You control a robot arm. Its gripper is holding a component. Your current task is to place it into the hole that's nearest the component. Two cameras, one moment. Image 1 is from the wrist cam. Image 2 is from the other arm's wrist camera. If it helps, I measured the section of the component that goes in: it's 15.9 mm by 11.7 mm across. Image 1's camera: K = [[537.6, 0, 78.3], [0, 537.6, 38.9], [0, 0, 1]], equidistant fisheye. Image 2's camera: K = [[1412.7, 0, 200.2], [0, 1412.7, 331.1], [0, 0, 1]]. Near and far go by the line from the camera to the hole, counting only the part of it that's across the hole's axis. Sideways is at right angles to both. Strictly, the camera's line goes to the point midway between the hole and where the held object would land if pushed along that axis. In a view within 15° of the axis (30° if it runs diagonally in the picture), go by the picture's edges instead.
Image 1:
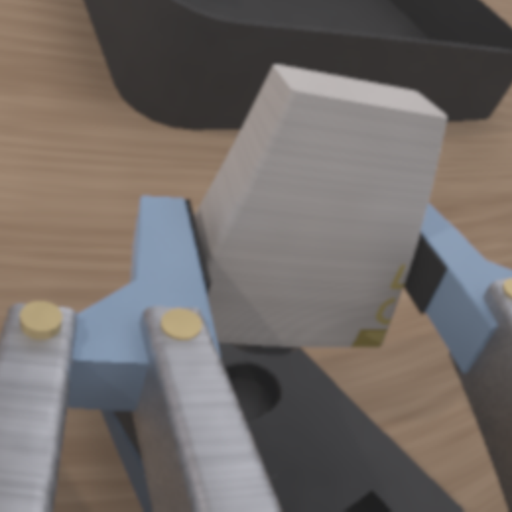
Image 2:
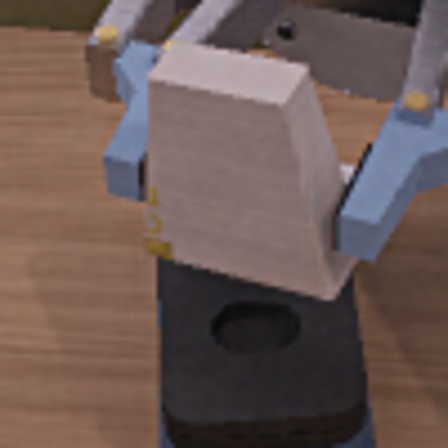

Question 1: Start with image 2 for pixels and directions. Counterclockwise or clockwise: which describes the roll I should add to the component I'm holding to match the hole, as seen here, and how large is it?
Counterclockwise, 28°.
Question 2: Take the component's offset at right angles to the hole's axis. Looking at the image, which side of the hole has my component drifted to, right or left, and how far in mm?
Right, 0.8 mm
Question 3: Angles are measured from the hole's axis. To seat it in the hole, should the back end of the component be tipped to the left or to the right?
right
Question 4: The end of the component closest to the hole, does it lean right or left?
It leans right.
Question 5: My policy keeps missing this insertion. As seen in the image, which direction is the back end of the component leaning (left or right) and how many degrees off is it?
Left, 4 degrees
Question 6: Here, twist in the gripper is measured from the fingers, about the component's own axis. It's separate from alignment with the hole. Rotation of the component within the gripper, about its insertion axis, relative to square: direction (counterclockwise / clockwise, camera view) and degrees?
clockwise, 4°
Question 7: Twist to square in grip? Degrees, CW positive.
-4°
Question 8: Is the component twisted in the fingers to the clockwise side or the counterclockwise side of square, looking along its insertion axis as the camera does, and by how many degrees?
the clockwise side, 4 degrees
